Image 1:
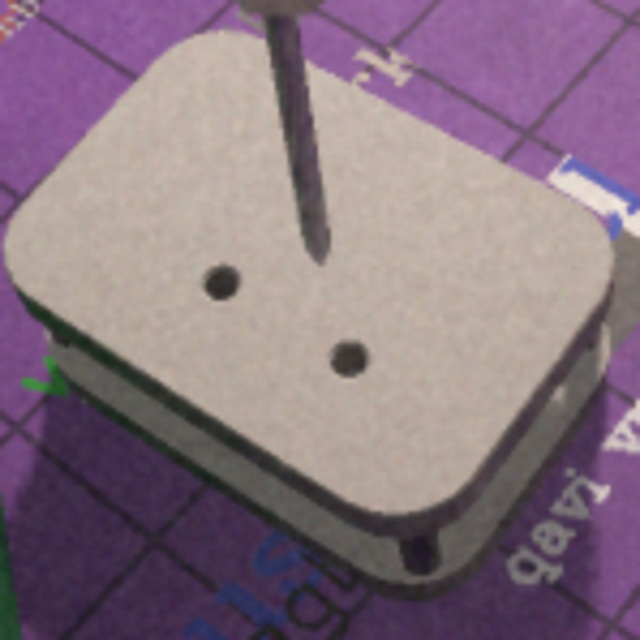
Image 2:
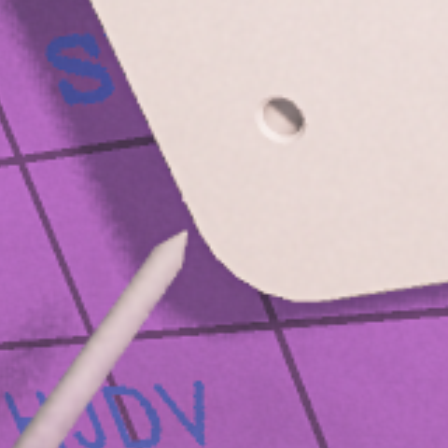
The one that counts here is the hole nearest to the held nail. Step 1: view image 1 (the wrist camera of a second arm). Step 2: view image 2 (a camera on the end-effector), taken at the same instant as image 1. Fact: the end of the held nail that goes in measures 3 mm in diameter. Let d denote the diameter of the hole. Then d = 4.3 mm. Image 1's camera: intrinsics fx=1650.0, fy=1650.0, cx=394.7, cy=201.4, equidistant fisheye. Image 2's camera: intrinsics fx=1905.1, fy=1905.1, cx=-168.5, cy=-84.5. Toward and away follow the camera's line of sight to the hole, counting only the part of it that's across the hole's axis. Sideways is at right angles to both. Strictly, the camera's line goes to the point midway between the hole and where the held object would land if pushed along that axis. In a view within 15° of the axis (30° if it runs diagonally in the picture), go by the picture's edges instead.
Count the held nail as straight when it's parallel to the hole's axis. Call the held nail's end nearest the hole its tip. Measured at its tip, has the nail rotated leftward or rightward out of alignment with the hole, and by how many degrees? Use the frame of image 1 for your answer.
Leftward, 2°

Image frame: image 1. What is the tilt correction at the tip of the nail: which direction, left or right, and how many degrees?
Right, 2°

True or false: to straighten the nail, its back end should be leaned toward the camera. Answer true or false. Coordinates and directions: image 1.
false

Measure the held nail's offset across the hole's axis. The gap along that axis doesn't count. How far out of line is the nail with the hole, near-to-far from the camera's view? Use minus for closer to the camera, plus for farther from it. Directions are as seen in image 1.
-0.7 mm

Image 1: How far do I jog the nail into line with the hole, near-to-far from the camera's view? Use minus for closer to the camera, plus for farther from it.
+0.7 mm

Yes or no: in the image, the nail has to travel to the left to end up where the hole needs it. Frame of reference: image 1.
No

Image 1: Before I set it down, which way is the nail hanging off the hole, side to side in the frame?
Left

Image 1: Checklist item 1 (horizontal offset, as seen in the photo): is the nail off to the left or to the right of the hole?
Left
